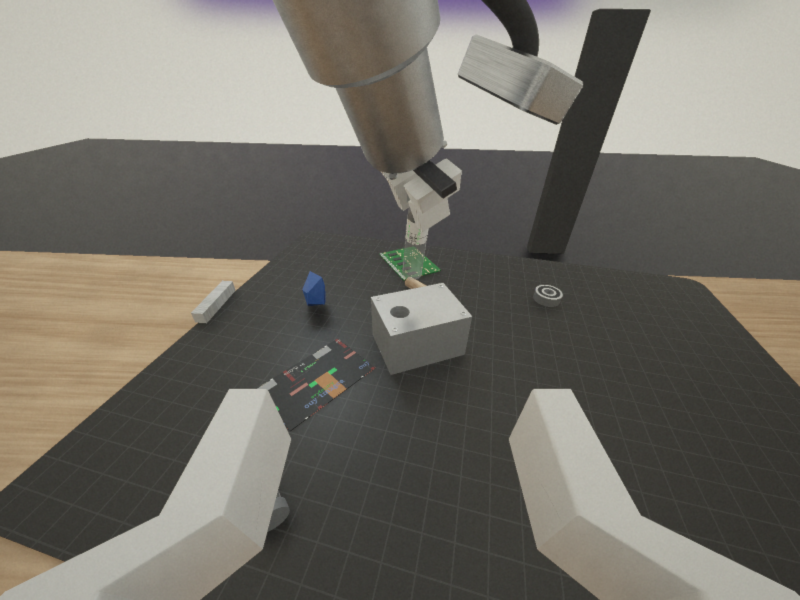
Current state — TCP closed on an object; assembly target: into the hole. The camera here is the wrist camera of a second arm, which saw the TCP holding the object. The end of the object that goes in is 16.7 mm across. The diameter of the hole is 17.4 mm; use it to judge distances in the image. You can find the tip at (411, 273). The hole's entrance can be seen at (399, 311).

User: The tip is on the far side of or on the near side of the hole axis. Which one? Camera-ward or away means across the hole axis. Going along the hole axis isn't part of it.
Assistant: far side

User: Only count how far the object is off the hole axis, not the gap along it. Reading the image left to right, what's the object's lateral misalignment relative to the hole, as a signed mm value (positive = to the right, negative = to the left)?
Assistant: +9.2 mm

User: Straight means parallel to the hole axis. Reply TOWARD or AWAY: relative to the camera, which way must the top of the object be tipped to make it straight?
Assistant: AWAY

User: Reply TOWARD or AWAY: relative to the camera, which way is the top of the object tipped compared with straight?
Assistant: TOWARD

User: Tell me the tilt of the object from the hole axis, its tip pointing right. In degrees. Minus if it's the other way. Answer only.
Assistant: -3

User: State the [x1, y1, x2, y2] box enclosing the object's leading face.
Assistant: [403, 267, 420, 279]

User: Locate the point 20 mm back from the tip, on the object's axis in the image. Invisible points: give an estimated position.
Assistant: (414, 256)

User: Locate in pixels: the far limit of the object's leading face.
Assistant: (412, 267)

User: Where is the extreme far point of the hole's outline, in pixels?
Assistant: (400, 305)

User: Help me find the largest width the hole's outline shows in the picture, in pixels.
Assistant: 20 px

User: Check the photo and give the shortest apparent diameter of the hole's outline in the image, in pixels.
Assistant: 12 px

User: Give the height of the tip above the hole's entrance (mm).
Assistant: 27.2 mm

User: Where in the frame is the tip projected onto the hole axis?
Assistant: (400, 285)

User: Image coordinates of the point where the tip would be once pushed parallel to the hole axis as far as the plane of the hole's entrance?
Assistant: (410, 298)
